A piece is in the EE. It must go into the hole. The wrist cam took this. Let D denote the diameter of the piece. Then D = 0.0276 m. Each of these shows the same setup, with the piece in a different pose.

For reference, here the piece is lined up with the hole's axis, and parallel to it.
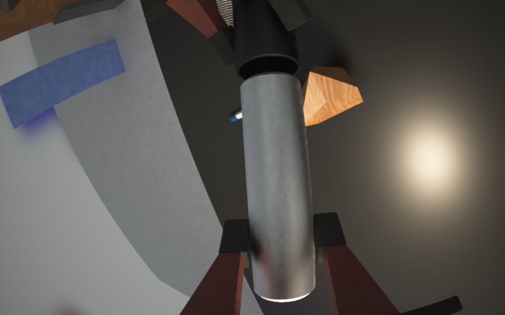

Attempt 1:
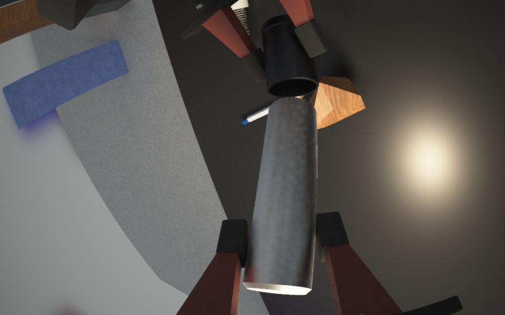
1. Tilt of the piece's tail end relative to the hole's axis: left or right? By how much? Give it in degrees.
Left, 6°

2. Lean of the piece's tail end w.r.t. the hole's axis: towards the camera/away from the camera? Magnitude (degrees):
Towards, 28°

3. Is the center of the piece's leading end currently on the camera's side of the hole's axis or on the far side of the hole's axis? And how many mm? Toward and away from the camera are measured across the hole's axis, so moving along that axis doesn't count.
Far side, 0.2 mm
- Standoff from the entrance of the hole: 14.2 mm

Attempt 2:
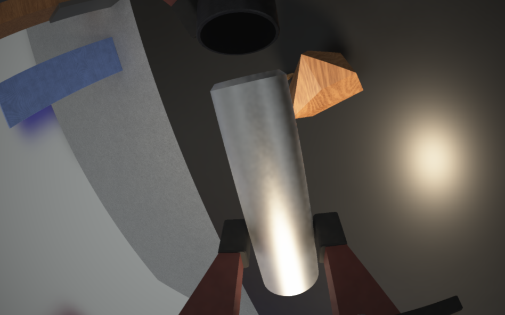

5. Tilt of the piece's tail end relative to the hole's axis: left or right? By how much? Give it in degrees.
Right, 9°

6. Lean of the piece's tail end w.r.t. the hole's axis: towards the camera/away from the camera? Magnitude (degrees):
Away, 24°

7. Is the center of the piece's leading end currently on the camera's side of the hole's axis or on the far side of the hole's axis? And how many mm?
Far side, 2.9 mm
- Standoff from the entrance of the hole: 16.0 mm

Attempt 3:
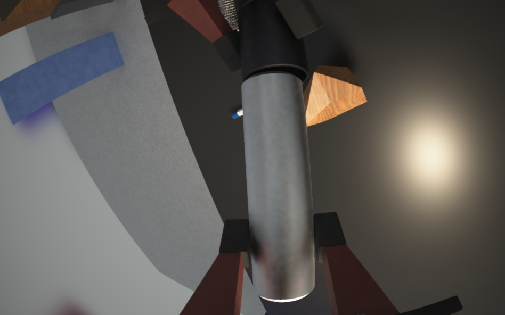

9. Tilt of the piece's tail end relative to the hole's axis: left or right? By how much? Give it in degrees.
Left, 1°

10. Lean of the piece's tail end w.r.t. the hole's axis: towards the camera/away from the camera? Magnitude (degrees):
Towards, 1°

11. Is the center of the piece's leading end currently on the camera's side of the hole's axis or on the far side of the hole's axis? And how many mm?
Far side, 0.8 mm
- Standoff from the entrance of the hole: 0.7 mm

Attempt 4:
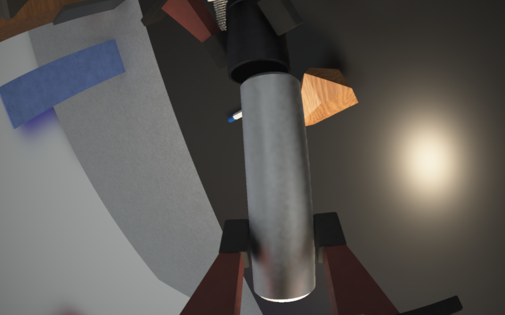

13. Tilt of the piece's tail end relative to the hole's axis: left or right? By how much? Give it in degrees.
0°

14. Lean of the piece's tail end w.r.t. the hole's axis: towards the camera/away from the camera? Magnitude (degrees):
0°

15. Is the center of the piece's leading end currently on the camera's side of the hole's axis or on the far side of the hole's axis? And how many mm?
Camera's side, 3.9 mm
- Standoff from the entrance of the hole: 6.7 mm

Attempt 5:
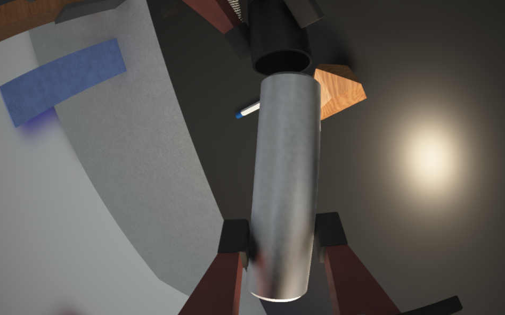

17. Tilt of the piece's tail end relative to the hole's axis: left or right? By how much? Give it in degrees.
Left, 8°

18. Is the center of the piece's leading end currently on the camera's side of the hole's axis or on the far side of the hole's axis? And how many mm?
Camera's side, 6.3 mm
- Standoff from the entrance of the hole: 12.9 mm

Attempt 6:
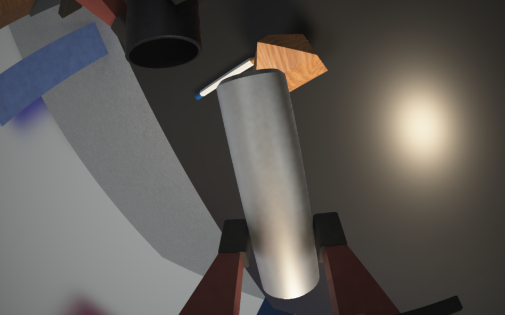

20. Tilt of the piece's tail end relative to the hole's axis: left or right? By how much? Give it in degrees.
Right, 5°

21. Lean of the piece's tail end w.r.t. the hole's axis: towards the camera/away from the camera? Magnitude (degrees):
Away, 8°

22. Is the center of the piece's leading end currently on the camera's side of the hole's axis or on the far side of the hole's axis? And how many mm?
Far side, 1.9 mm
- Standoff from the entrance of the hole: 12.9 mm

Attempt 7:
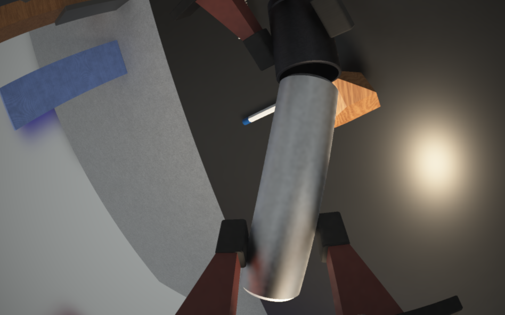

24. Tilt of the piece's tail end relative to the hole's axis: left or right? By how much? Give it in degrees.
Left, 15°

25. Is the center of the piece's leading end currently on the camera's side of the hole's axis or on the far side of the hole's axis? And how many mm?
Far side, 2.1 mm
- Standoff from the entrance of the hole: 3.3 mm
